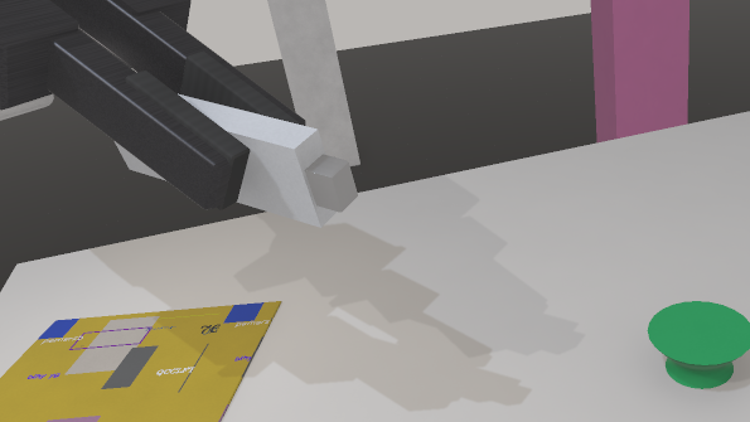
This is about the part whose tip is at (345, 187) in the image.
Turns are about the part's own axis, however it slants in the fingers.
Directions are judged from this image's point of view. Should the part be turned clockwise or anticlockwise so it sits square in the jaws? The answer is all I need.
Clockwise

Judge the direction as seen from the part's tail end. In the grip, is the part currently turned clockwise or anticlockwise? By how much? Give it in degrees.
12° clockwise

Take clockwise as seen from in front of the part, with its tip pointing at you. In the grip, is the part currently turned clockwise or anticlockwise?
Anticlockwise
